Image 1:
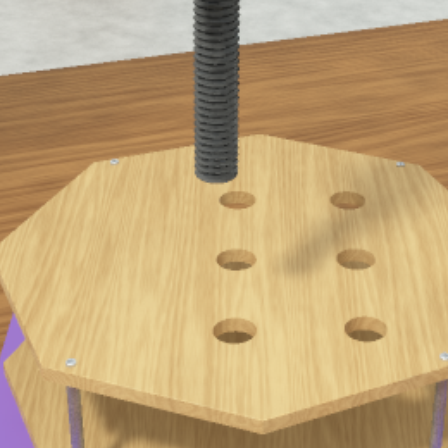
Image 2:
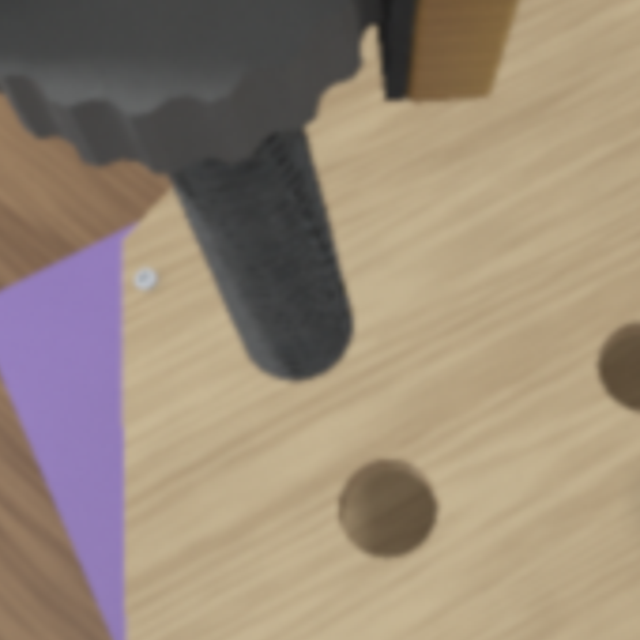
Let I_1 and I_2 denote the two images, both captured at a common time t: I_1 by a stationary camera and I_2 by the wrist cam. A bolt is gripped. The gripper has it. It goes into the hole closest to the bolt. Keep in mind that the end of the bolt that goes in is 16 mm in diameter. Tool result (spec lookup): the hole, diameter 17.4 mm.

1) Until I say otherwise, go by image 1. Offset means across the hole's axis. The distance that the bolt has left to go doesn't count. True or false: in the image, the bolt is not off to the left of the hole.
False

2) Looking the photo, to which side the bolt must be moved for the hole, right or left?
Right

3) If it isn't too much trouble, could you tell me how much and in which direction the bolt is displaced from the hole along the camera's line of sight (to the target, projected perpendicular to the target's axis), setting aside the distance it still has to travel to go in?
4.1 mm toward the camera

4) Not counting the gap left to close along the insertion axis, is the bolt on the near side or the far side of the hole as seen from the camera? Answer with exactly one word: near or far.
near
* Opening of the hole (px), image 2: (388, 507)
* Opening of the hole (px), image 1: (234, 330)
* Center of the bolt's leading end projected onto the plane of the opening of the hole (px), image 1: (217, 337)
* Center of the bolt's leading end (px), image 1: (216, 174)
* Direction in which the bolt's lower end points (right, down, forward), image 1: [-0.09, 0.87, 0.48]
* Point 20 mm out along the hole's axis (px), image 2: (379, 473)

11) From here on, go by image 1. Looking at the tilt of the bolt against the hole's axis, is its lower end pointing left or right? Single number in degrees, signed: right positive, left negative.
0
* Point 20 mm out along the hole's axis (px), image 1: (234, 288)
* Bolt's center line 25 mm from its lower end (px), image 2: (272, 255)
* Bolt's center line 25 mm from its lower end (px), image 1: (216, 112)
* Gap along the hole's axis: 73.3 mm
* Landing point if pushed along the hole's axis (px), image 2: (349, 486)
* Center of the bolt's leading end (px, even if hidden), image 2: (298, 329)

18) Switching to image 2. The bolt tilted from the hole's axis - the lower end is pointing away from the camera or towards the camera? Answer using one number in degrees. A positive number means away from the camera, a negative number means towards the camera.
1
